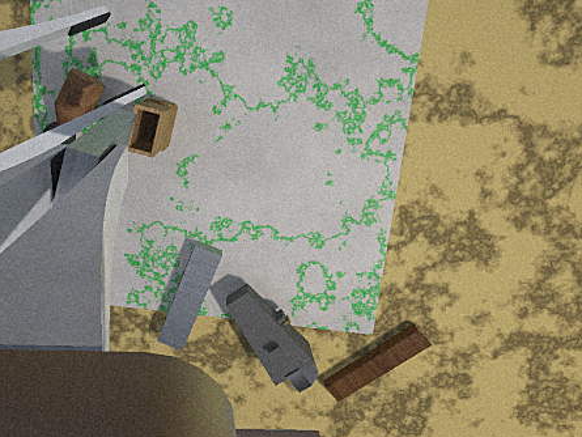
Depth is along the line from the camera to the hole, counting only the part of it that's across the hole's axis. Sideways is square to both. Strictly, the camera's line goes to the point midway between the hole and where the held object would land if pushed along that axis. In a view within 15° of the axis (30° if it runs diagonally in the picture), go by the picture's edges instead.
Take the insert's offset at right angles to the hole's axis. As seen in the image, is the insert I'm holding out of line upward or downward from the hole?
upward
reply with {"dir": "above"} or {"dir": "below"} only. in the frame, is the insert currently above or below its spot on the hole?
{"dir": "above"}
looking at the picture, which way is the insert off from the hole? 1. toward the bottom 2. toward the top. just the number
2
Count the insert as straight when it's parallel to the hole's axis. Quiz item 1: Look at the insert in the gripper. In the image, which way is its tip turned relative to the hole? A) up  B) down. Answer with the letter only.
A
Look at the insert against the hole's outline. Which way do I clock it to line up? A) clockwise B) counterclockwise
B
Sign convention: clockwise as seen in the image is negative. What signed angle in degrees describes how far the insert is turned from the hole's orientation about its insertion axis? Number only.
-4
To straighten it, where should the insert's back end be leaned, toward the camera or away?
It should be leaned away from the camera.
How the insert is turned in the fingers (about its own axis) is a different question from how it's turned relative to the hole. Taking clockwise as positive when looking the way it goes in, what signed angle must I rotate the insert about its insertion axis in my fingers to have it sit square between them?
-17°
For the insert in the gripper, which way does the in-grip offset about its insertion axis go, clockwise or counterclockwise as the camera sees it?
clockwise
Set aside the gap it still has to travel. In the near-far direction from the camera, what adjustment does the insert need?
Move it nearer the camera.
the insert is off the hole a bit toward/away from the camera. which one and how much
away, 3.0 mm
